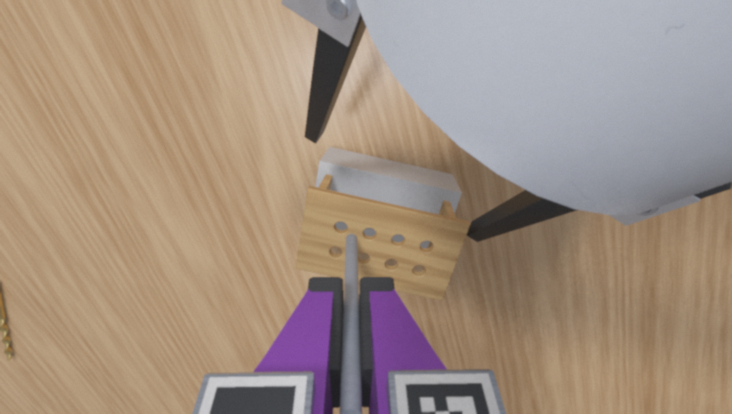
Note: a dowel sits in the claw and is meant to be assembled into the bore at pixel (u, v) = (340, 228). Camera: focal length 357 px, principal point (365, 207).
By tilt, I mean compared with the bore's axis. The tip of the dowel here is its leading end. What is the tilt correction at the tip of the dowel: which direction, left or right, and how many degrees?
Right, 6°

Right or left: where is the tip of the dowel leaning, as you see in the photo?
left

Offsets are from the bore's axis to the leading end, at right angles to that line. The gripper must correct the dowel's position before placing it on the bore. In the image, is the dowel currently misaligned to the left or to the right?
To the right

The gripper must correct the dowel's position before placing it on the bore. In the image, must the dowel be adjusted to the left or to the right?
To the left

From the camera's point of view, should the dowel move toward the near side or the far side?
Toward the near side.
